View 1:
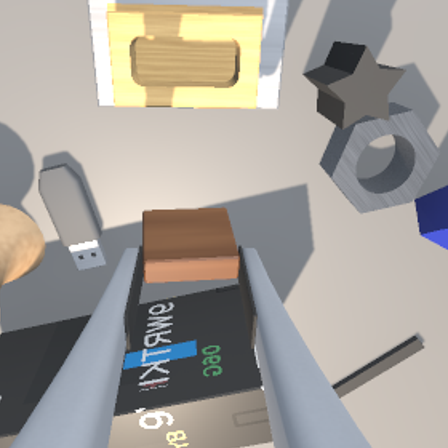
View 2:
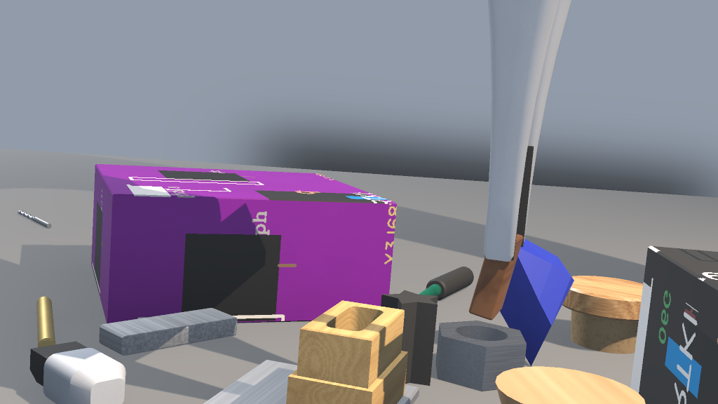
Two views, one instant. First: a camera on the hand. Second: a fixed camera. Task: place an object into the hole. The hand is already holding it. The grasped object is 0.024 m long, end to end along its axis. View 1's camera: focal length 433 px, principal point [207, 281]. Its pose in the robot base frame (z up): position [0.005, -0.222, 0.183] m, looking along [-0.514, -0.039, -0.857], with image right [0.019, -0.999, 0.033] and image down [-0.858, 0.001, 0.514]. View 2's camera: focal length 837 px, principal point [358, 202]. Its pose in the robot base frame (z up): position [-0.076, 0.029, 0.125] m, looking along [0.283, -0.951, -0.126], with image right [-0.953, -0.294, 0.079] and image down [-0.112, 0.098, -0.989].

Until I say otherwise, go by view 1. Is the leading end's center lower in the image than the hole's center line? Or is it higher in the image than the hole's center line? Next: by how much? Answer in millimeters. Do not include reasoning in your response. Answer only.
40.8 mm lower

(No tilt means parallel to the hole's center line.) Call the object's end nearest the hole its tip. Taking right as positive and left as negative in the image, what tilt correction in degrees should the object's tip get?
5°

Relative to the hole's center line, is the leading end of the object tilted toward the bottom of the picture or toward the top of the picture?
Up

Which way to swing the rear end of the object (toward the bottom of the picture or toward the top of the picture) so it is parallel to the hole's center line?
Up
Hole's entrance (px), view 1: [185, 62]
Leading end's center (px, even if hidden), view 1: [185, 218]
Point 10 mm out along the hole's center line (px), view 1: [185, 65]
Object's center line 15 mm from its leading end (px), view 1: [189, 249]
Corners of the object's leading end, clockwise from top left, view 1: [144, 210], [225, 208], [223, 226], [145, 229]
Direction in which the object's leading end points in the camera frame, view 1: [-0.11, -0.66, 0.75]
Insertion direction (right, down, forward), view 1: [-0.03, -0.51, 0.86]
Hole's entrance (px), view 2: [355, 318]
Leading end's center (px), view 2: [485, 310]
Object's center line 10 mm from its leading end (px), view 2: [495, 279]
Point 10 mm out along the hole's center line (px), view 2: [358, 287]
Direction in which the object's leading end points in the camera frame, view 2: [-0.27, 0.96, 0.10]
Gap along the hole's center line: 8.7 mm
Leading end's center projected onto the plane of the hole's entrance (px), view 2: [482, 338]
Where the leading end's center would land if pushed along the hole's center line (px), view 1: [185, 208]

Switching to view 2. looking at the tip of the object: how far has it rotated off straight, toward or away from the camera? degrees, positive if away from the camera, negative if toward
-3°

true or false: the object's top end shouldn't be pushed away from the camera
true
